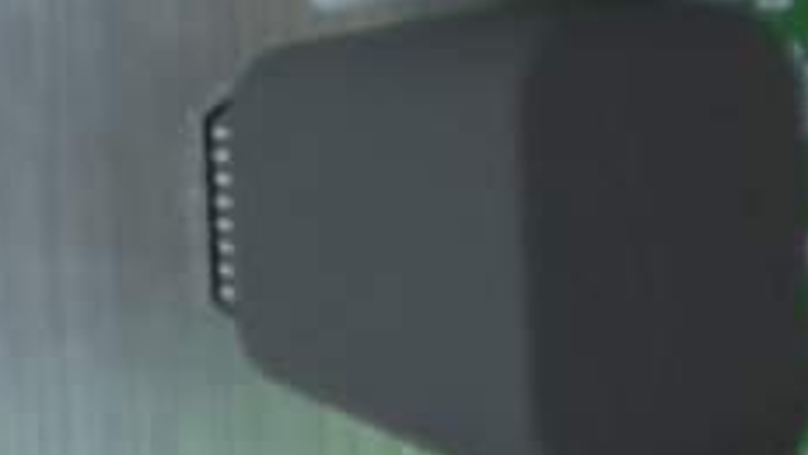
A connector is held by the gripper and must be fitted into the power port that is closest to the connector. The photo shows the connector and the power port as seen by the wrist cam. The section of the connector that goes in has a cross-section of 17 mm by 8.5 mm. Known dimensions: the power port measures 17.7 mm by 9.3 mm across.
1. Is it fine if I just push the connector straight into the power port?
Yes. It's lined up and straight, so guide it straight in.
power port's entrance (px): (274, 206)
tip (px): (279, 208)
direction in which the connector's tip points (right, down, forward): [-0.25, 0.01, 0.97]
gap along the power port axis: 1.8 mm
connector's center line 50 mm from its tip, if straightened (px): (630, 250)
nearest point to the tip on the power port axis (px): (281, 207)
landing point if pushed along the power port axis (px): (272, 207)
